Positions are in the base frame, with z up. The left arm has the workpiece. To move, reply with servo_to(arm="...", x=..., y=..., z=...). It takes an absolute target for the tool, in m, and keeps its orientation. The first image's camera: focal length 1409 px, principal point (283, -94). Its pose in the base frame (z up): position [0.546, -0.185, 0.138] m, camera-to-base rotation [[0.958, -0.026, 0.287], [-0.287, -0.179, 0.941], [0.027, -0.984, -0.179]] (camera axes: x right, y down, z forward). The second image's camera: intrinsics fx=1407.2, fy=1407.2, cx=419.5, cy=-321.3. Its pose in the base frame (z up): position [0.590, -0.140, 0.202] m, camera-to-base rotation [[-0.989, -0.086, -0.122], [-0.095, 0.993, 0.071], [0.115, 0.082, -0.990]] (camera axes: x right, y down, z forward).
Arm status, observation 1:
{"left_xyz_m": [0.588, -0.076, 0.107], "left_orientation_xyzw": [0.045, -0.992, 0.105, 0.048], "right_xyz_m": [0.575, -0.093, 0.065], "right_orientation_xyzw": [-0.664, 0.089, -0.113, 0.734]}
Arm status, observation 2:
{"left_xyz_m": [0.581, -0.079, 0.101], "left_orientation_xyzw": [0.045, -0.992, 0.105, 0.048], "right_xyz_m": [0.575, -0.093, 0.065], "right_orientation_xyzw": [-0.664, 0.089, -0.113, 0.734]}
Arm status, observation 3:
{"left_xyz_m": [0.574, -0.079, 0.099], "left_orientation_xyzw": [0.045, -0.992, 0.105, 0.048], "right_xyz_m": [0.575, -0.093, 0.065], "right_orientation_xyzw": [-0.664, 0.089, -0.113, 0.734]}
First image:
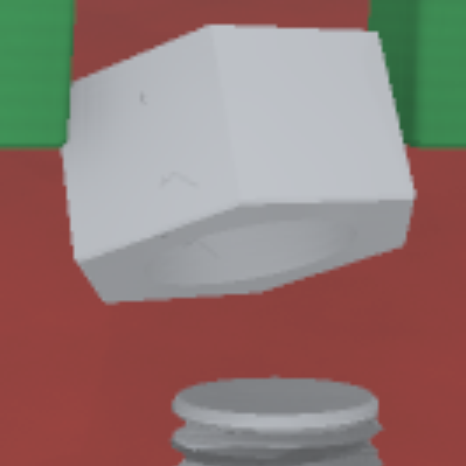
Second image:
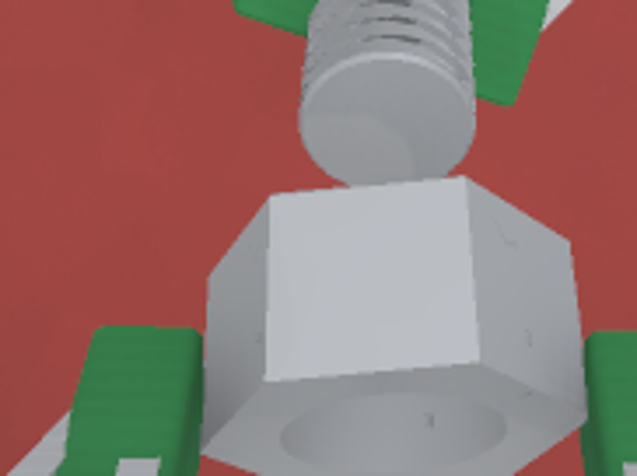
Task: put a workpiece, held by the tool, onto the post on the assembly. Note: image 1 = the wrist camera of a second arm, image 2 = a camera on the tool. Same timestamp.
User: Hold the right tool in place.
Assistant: servo_to(arm="right", x=0.575, y=-0.093, z=0.065)
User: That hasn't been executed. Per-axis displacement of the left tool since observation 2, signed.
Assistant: [-0.007, 0.000, -0.002]
